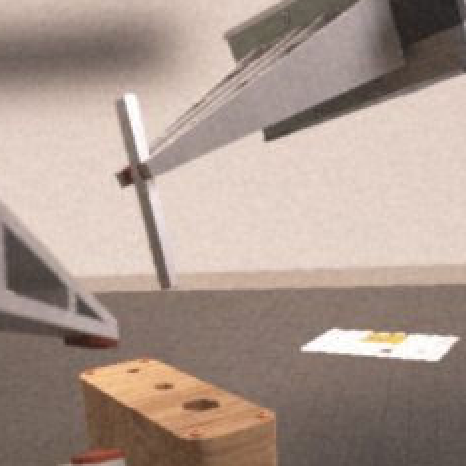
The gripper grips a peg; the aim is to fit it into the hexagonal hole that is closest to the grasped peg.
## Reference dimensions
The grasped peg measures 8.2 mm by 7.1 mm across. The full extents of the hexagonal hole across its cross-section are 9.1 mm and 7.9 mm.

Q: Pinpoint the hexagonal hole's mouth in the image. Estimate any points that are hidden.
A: (163, 386)
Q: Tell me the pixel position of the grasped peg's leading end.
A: (169, 288)
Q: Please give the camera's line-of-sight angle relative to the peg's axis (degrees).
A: 85.2°
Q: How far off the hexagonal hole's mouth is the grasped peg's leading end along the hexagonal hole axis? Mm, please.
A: 39 mm
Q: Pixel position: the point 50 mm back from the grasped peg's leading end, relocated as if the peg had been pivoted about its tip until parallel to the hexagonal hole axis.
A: (157, 144)
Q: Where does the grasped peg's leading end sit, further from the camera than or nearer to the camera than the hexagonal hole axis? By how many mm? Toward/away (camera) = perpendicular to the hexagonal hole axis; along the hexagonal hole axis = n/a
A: Can't tell exactly from this view: somewhere between 7 mm nearer and 5 mm further. A closer look or another angle would help.
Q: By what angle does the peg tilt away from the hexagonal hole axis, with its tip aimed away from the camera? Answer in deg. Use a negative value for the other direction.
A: -4.7
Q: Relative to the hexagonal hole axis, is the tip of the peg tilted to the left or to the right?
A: right
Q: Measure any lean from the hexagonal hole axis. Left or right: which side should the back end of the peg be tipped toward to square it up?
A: Right
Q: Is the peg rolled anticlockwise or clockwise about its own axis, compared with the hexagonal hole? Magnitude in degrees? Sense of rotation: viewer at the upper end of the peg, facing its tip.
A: Can't tell exactly from this view: somewhere between 9.0° clockwise and 33.0° anticlockwise. A closer look or another angle would help.
